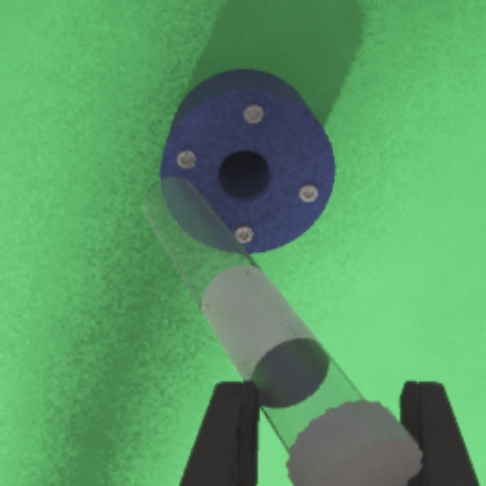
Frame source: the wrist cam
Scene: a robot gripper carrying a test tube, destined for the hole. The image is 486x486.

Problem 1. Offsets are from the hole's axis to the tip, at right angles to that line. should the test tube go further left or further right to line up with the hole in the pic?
further right
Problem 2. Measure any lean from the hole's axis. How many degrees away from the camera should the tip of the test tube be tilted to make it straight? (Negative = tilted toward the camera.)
4°
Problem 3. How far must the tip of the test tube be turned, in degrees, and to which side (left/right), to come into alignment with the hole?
18 degrees, right
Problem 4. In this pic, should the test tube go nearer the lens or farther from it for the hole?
Farther
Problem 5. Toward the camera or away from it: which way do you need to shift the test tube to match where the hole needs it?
Away
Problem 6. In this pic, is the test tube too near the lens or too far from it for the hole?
Too near
